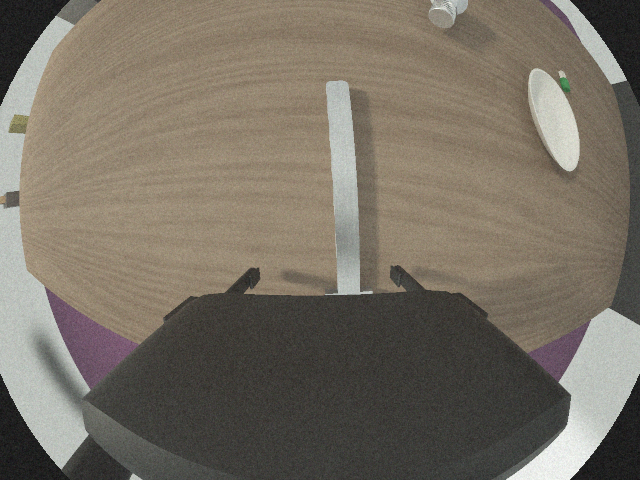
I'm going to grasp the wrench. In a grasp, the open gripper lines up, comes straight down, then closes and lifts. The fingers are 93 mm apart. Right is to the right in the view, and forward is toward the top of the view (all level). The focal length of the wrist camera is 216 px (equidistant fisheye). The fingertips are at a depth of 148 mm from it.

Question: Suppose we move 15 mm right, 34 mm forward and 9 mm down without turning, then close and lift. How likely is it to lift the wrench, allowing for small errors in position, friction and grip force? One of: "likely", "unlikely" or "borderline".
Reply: likely
